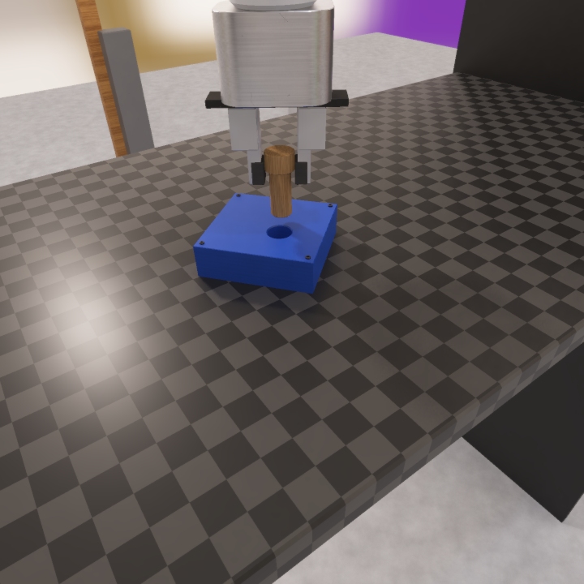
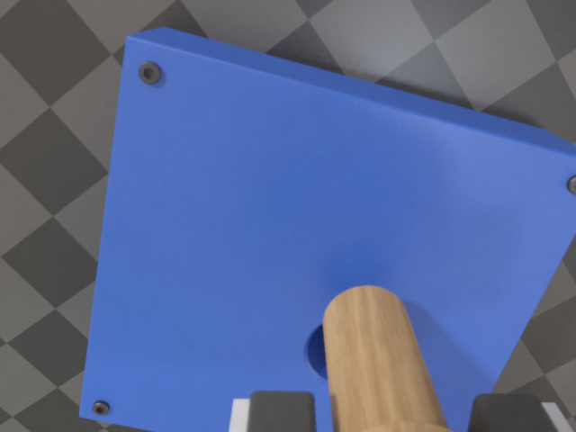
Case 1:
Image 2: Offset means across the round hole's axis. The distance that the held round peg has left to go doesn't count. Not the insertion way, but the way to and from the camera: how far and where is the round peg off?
15 mm too close to the camera

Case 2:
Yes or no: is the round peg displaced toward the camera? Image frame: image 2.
Yes

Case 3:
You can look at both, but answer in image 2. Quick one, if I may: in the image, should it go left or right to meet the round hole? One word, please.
left
